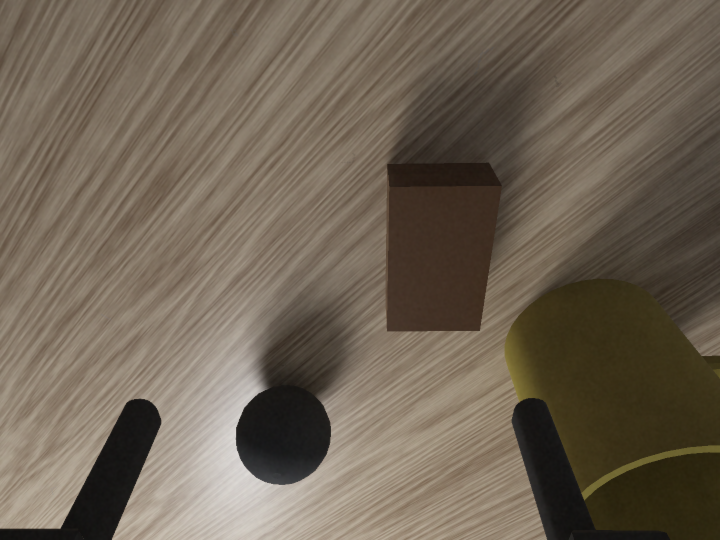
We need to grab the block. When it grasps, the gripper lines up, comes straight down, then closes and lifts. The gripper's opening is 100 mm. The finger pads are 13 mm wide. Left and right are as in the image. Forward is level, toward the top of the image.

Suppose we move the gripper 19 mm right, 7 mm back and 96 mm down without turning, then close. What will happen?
It's held firmly, and lifts cleanly.

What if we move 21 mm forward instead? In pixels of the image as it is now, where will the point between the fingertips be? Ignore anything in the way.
(332, 357)

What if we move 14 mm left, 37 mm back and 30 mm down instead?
(305, 415)

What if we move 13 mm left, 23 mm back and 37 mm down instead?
(308, 375)

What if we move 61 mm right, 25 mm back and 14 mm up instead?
(547, 510)

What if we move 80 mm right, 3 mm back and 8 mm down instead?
(602, 400)

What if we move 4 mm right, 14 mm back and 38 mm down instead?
(351, 355)

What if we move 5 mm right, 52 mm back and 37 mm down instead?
(355, 426)

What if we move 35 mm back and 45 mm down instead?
(343, 381)
